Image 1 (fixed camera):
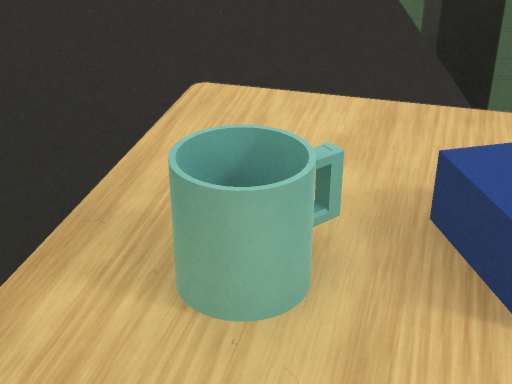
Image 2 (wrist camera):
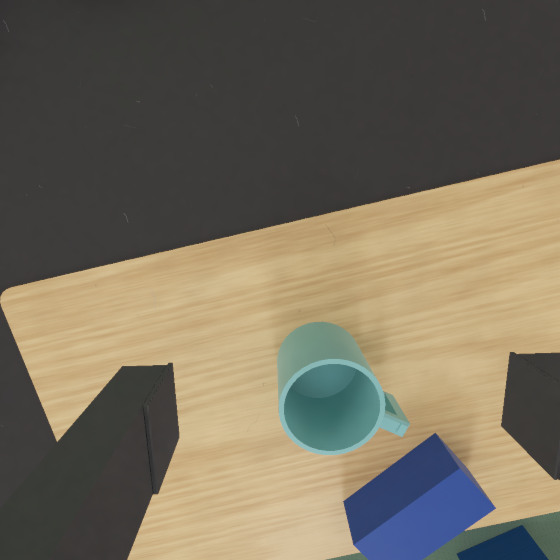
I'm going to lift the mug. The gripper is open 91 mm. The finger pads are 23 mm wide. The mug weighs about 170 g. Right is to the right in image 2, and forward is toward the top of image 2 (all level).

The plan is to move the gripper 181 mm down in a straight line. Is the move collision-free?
Yes
